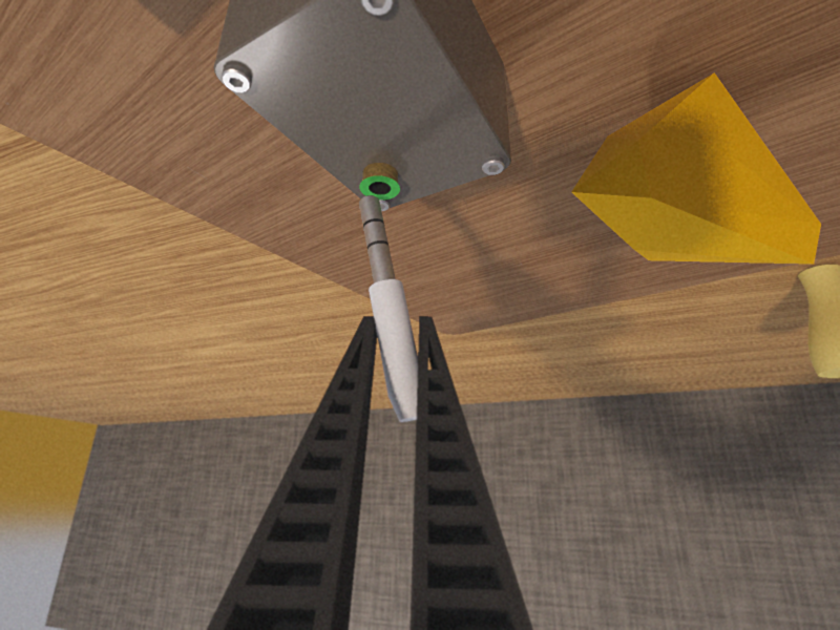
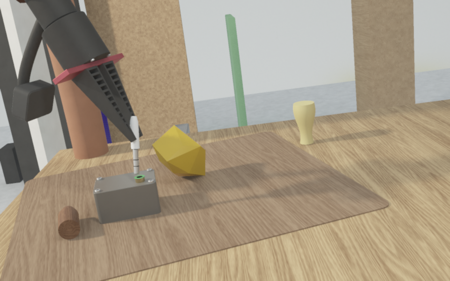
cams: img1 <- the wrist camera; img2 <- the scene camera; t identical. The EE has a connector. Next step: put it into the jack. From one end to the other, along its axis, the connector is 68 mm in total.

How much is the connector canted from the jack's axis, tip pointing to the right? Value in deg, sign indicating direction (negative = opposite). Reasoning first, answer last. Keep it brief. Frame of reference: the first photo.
Tip at [368, 199]
50 mm back along its center line: [398, 353]
If it were straight, that would be at [358, 356]
The difference has a component of 39.8 px to the right
At about 3.72 px/mm, that's 39.8 / 3.72 = 10.7 mm
Its tail end leans asin(10.7 / 50) = 12° that way, so its tip points to the left
=> -12
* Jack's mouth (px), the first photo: [379, 188]
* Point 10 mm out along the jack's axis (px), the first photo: [378, 215]
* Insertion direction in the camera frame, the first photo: [0.01, -0.92, 0.38]
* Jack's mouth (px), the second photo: [139, 176]
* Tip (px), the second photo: [136, 174]
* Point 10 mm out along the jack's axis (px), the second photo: [138, 168]
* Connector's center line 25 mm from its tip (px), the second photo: [135, 152]
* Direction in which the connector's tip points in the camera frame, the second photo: [0.04, 1.00, 0.09]
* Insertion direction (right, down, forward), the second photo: [0.13, 0.95, 0.28]
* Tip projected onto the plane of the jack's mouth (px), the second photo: [137, 177]
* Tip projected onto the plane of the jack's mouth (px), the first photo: [369, 186]
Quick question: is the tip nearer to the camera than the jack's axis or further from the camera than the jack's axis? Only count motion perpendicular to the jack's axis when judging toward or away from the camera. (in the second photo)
Nearer
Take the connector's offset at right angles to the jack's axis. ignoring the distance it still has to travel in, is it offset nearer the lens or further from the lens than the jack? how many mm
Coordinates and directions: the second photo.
nearer the lens, 2.1 mm
